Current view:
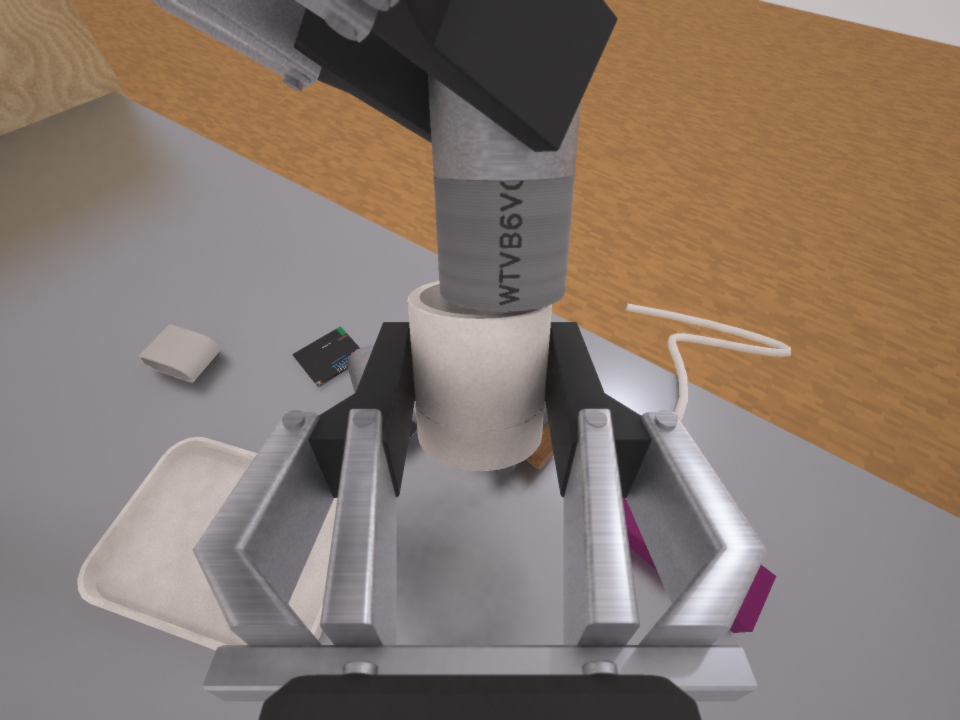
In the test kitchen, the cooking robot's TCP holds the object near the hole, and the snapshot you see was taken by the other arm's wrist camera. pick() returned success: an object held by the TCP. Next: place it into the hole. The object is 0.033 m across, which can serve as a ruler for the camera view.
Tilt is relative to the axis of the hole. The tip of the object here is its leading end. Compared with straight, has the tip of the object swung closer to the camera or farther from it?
farther
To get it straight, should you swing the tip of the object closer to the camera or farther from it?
closer
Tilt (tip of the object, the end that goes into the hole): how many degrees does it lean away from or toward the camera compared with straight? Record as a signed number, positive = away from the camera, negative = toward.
2°
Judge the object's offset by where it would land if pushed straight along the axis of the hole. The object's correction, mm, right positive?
-6.0 mm
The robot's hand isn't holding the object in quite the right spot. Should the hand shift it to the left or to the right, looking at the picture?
It should shift it to the left.
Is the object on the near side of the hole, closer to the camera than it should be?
Yes
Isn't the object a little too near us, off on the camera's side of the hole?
Yes
